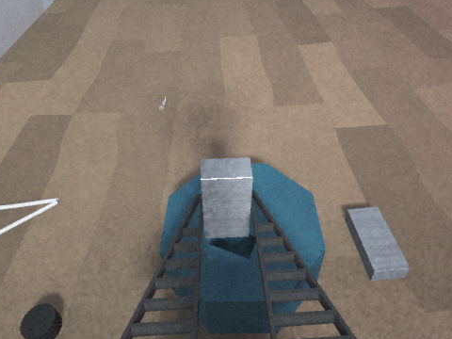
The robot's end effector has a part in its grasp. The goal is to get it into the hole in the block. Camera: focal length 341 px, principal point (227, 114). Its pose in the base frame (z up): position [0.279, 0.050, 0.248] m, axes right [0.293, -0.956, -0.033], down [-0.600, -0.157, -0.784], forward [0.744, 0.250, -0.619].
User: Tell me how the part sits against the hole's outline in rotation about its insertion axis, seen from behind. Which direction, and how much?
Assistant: Counterclockwise, 25.7 degrees
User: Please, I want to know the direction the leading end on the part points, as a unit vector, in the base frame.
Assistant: [0.00, 0.04, -1.00]
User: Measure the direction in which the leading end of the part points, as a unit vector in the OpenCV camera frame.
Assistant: [0.00, 0.78, 0.63]
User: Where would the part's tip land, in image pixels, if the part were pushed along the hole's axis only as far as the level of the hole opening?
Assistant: (227, 249)
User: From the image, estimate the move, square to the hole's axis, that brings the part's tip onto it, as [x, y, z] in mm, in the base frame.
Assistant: [7.6, -1.6, 0.0]
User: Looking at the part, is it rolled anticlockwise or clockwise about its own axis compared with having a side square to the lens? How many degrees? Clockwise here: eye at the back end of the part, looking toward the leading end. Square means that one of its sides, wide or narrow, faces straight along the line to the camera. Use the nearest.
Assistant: 2.7 degrees anticlockwise
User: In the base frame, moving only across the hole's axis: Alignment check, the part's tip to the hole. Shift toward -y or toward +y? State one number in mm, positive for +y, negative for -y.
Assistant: -1.6
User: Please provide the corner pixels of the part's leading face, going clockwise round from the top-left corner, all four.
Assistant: (205, 218), (246, 216), (248, 236), (205, 238)
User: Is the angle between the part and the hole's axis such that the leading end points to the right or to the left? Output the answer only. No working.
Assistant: Left
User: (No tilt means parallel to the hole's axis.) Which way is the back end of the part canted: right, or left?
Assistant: It's canted right.
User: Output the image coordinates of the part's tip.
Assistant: (226, 227)
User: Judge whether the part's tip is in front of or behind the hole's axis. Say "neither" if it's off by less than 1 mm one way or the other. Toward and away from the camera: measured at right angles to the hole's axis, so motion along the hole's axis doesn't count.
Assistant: In front
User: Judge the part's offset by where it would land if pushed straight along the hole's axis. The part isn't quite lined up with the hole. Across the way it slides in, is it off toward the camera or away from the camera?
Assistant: toward
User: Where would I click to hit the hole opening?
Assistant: (233, 239)
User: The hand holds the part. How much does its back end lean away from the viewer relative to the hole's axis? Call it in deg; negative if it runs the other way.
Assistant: -0.9
